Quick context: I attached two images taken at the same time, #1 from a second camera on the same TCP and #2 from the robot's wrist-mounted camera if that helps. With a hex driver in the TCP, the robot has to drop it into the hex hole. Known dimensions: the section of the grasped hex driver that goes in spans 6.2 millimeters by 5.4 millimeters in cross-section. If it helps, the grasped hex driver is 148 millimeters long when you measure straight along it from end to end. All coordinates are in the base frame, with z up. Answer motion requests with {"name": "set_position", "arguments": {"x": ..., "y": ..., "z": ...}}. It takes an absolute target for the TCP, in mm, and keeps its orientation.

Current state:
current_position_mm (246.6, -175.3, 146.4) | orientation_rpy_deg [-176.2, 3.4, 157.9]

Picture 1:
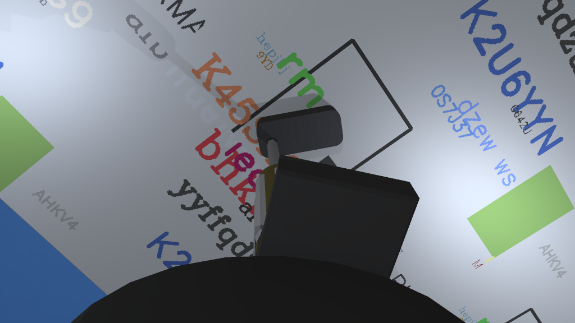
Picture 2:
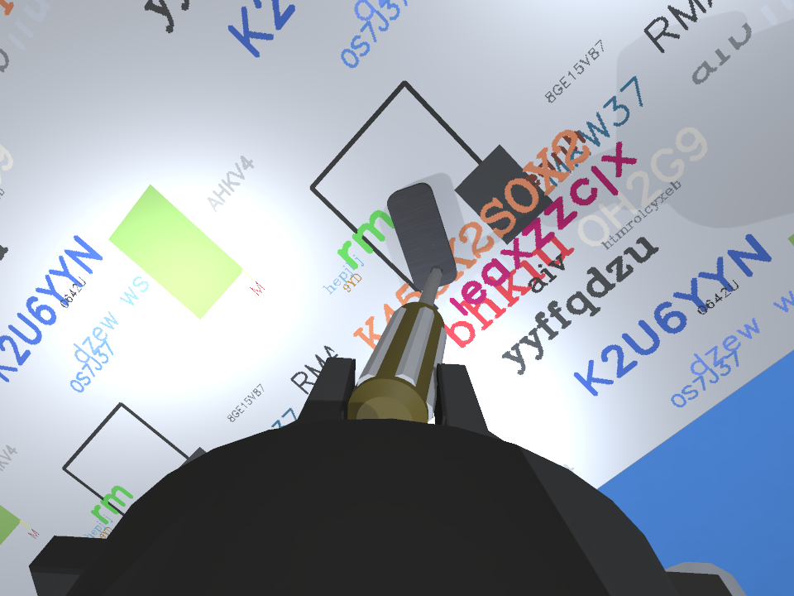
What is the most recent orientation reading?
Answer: [-176.2, 3.4, 157.9]
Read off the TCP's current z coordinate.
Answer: 146.4
